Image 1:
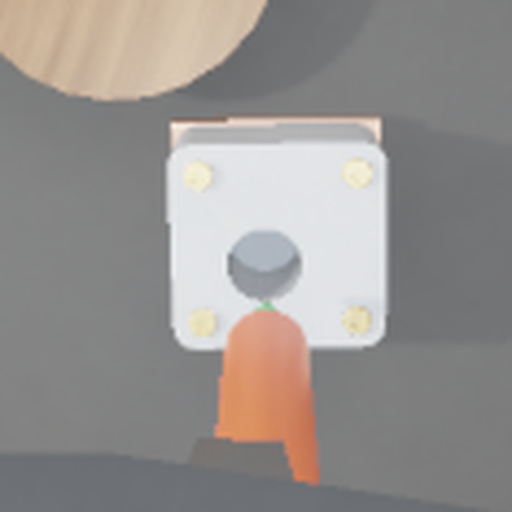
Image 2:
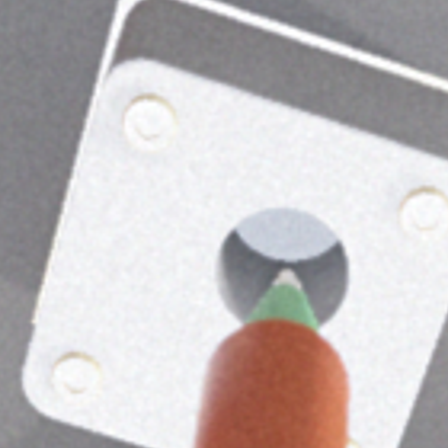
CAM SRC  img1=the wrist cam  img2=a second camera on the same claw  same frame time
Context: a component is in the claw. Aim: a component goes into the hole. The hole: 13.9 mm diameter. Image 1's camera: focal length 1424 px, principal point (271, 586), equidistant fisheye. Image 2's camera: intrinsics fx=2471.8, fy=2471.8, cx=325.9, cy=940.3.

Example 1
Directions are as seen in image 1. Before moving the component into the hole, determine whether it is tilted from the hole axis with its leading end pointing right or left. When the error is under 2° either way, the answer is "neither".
neither
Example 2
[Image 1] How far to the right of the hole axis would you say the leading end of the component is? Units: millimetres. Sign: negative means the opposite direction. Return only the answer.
0.4
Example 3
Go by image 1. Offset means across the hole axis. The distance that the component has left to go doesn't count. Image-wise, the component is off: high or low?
Low
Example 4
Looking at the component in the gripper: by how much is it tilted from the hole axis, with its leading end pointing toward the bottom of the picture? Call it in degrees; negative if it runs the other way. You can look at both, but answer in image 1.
0
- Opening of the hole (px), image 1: (264, 265)
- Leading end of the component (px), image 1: (266, 302)
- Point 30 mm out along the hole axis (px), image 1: (264, 311)
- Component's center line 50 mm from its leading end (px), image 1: (266, 397)
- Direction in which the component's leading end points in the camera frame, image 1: [0.00, -0.46, 0.89]
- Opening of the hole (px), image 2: (282, 274)
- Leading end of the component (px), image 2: (287, 276)
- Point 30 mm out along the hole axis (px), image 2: (270, 394)
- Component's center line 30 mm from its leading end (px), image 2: (275, 403)
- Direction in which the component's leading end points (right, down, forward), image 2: [0.02, -0.59, 0.81]
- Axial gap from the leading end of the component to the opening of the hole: 10.9 mm
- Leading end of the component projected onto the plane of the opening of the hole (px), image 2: (291, 236)
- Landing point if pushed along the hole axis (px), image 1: (266, 286)
